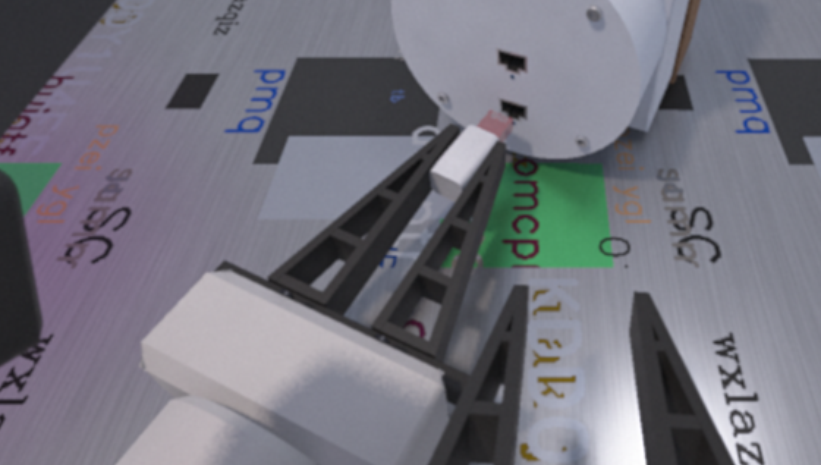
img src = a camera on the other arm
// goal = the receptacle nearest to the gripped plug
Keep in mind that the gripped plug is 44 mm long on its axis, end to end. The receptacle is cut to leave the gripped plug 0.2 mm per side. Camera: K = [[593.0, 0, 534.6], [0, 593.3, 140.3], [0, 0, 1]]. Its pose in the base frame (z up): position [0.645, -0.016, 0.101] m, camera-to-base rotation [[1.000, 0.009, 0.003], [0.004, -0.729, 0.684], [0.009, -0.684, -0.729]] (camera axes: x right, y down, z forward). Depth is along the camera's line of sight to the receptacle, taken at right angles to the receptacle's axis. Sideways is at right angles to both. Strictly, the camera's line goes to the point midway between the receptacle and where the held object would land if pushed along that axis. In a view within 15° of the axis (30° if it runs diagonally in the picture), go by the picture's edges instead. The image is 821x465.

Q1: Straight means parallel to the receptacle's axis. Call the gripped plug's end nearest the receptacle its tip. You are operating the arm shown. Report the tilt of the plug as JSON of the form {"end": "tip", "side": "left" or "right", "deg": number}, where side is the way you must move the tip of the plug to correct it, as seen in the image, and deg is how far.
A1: {"end": "tip", "side": "left", "deg": 4}
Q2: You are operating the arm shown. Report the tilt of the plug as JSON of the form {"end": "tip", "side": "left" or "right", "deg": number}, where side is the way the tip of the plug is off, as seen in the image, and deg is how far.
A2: {"end": "tip", "side": "right", "deg": 4}
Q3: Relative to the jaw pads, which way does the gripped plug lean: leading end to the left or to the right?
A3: Right
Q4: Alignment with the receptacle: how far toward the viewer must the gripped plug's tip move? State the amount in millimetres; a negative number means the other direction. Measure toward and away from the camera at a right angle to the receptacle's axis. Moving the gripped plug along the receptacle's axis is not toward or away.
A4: 2.9
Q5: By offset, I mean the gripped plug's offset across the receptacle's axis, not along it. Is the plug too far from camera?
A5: Yes
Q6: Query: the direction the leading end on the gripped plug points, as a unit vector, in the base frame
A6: [0.46, 0.89, -0.01]
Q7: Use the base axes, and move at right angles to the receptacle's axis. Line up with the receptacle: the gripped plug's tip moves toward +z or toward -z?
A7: +z
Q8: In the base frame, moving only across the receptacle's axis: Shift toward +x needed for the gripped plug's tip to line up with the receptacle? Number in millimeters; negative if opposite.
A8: 2.5
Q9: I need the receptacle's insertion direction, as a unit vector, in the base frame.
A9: [0.39, 0.92, 0.00]
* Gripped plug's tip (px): (502, 119)
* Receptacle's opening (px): (513, 109)
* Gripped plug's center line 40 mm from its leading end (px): (451, 181)
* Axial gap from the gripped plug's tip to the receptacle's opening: 6.0 mm
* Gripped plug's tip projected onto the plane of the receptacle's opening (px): (507, 110)
